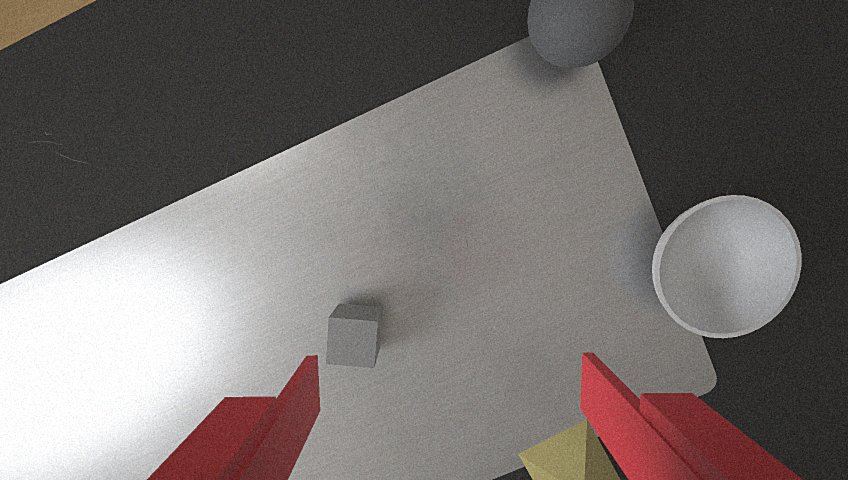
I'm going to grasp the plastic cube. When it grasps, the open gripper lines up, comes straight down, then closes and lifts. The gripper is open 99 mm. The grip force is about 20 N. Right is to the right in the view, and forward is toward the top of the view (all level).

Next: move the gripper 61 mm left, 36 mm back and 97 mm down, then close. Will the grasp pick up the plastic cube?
No

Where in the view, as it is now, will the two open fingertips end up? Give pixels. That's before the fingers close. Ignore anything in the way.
(263, 363) and (421, 362)

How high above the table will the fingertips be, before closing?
36 mm

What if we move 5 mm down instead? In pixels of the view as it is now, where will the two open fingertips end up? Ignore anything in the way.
(323, 375) and (575, 373)

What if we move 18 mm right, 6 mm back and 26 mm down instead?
(374, 367) and (598, 365)

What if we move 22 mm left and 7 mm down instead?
(269, 372) and (517, 370)
